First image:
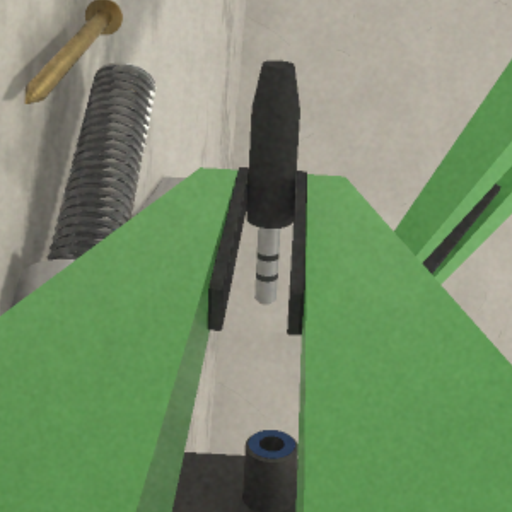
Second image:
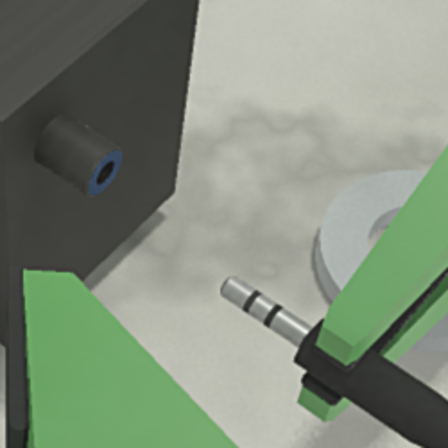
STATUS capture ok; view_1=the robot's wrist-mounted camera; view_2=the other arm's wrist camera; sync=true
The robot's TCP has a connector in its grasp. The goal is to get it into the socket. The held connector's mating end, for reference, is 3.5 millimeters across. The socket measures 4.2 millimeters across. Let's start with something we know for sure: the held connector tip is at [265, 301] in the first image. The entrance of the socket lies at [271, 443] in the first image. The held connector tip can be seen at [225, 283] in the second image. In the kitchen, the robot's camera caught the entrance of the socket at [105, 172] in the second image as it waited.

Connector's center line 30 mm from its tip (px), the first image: [275, 121]
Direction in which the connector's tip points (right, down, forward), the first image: [-0.07, 0.96, 0.28]
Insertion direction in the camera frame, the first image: [-0.07, 0.96, 0.28]
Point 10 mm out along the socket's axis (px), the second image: [158, 207]
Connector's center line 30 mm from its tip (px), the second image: [413, 410]
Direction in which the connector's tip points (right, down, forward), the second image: [-0.74, -0.52, 0.43]
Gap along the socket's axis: 24.4 mm
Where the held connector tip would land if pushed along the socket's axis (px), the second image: [92, 194]
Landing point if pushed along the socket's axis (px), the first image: [258, 432]
